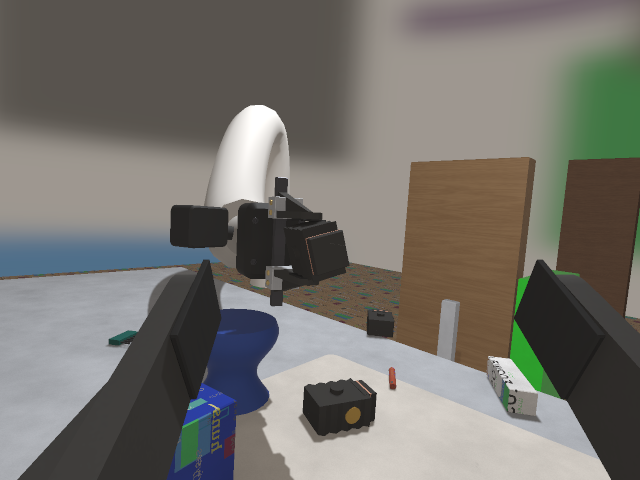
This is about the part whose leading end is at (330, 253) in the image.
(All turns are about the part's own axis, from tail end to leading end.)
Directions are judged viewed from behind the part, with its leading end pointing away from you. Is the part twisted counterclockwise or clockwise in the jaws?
Clockwise
